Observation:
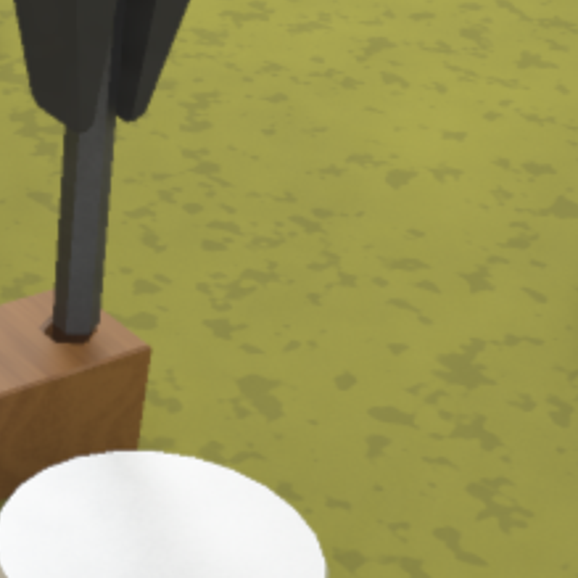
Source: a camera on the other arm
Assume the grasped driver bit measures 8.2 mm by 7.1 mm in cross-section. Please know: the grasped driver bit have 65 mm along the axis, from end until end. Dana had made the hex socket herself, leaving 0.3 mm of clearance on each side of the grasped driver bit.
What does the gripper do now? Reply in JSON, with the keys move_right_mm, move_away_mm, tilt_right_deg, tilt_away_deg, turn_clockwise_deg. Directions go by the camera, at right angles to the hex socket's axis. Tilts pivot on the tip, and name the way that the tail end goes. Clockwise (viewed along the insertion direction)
{"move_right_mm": -1.2, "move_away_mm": 1.1, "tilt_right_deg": 2, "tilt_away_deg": 0, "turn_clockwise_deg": -2}
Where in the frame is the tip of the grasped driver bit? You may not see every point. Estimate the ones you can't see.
(75, 325)
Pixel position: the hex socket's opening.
(68, 329)
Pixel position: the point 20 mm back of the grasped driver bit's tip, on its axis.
(83, 222)
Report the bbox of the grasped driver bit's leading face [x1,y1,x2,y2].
[56, 315, 95, 334]
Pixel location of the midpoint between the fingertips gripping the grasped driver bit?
(86, 113)
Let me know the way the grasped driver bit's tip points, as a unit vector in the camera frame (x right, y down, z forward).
[-0.01, 0.82, 0.57]
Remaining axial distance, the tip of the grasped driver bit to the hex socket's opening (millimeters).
1.7 mm
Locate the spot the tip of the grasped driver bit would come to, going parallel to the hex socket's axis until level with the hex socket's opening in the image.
(75, 333)
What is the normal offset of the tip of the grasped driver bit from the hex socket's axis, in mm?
1.6 mm
